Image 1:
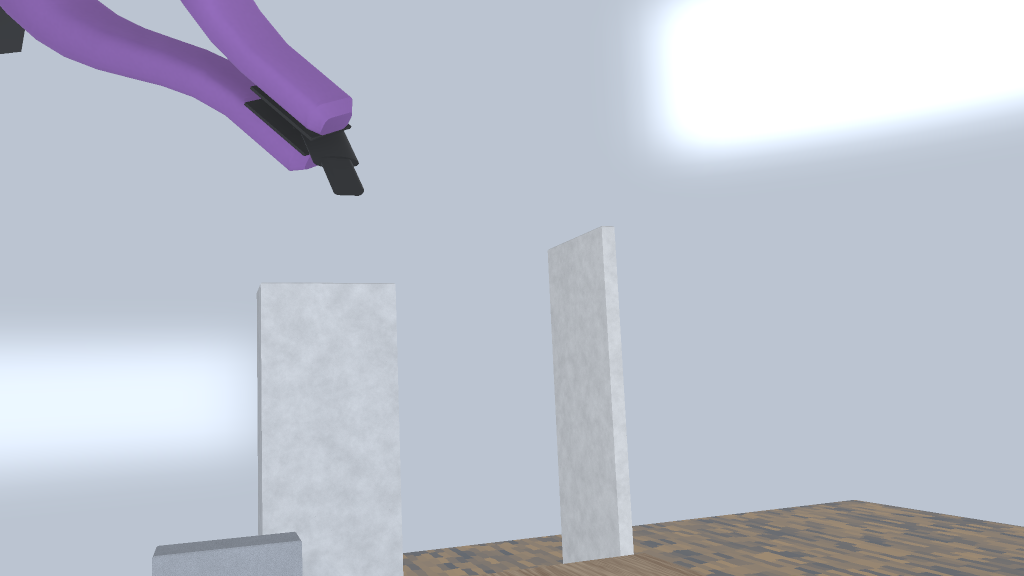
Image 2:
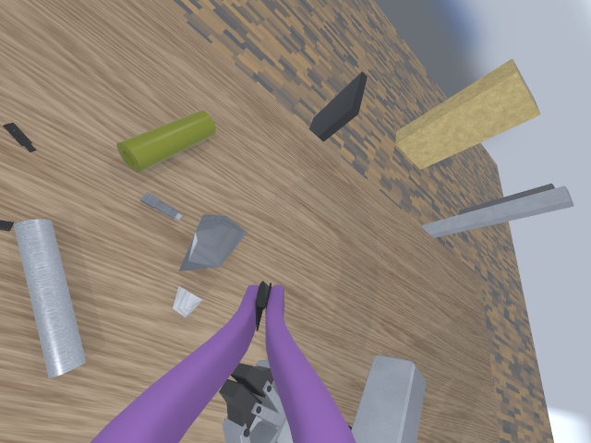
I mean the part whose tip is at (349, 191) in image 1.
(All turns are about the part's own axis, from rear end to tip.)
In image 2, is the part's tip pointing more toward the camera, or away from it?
away
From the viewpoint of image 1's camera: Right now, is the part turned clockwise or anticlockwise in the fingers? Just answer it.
anticlockwise
